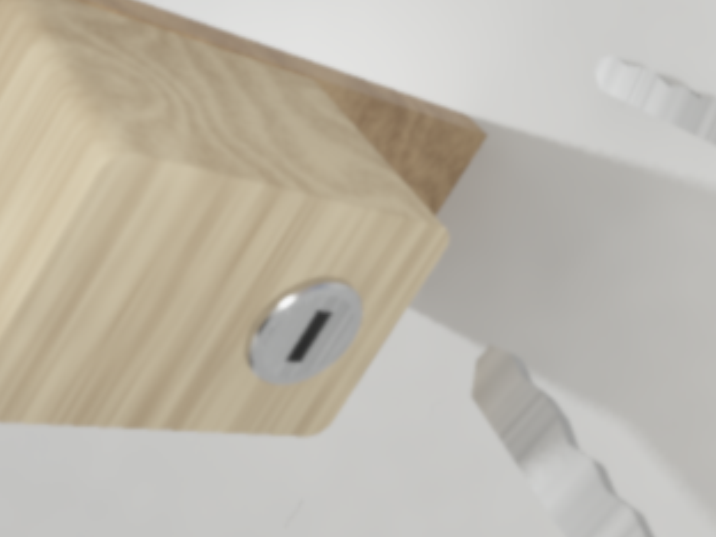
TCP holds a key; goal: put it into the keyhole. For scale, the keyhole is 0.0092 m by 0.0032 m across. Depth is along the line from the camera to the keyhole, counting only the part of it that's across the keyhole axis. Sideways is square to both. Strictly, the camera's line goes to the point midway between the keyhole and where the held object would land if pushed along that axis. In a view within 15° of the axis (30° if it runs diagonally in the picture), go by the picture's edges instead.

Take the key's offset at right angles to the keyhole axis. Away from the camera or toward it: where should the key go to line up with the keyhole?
Away from it
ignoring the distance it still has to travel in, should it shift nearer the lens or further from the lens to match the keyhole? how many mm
further from the lens, 15 mm
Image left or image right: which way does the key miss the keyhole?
Image right
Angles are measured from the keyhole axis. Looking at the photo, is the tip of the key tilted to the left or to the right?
To the right.
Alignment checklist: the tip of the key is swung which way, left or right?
right
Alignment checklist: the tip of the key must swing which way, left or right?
left
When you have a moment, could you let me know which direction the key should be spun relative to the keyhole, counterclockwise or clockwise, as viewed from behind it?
Counterclockwise
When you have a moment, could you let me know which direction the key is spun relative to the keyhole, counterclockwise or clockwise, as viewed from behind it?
Clockwise
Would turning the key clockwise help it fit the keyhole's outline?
No.
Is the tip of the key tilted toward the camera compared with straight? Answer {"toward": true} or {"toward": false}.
{"toward": false}
